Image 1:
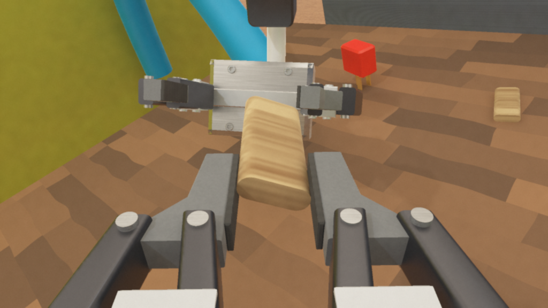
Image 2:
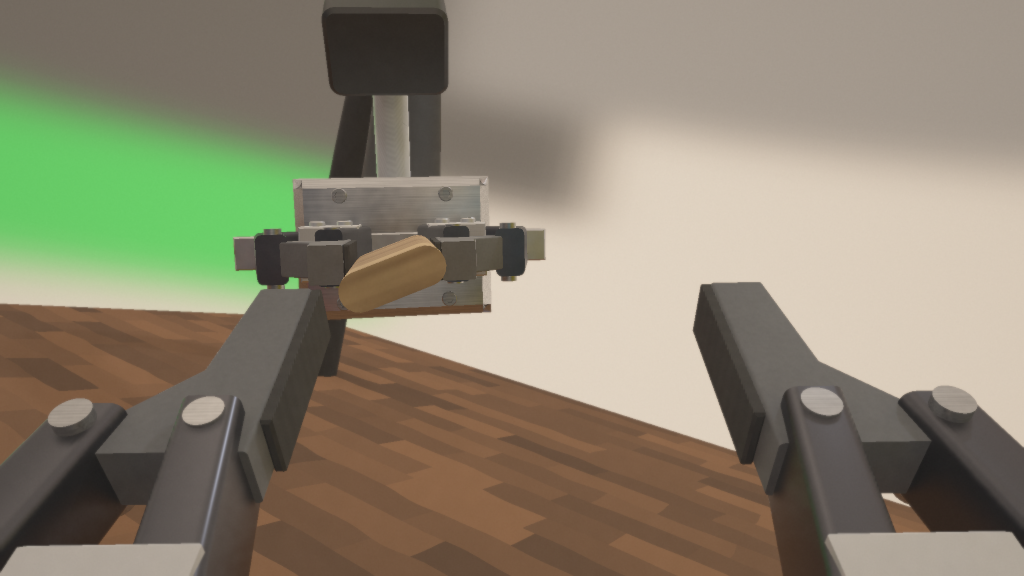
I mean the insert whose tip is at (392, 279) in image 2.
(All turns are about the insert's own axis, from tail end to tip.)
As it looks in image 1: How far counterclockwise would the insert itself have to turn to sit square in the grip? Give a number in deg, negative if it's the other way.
20
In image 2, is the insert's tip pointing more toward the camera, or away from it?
toward
